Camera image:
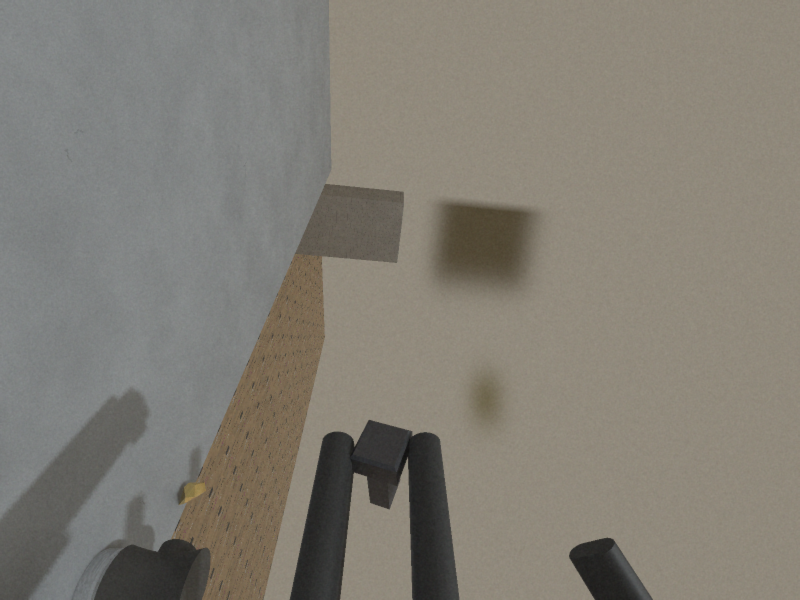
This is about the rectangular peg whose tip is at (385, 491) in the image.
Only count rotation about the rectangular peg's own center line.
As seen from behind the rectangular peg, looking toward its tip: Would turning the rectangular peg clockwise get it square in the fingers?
No
